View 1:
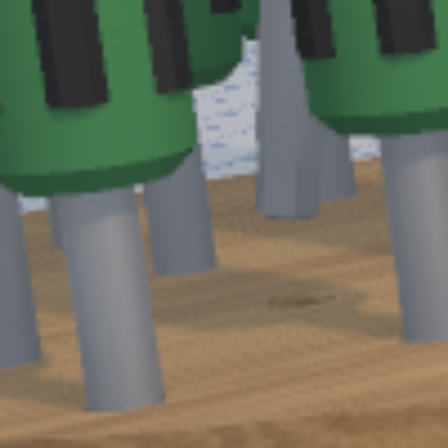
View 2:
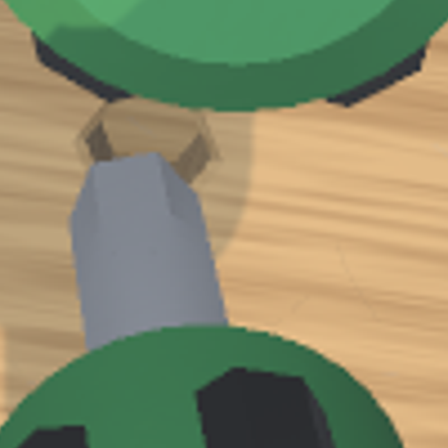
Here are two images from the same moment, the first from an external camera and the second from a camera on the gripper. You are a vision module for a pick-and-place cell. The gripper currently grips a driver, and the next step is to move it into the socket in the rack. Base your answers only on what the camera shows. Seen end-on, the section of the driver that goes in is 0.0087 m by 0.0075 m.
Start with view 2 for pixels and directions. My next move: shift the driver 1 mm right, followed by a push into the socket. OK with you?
No. Tilt the driver's rear end 7.0 degrees left and 6.0 degrees toward the camera, pivoting on its leading end. Turn it 17.8 degrees clockwise, as seen from its rear end. Then make that move, and slide it straight in.
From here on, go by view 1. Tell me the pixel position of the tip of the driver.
(287, 215)
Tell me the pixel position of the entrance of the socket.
(303, 299)
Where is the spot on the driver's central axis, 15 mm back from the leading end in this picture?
(290, 102)
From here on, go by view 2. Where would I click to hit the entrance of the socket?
(148, 152)
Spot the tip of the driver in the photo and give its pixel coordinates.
(133, 205)
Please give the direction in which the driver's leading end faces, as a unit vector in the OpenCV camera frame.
[-0.11, -0.38, 0.92]
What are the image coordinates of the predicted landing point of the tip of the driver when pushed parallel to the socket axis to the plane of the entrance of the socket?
(138, 151)
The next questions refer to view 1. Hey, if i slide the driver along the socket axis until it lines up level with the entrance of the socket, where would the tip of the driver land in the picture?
(299, 300)
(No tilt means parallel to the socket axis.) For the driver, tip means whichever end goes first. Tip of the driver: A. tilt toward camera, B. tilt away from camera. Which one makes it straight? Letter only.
A
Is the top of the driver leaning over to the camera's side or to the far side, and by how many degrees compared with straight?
To the camera's side, 2.2 degrees.
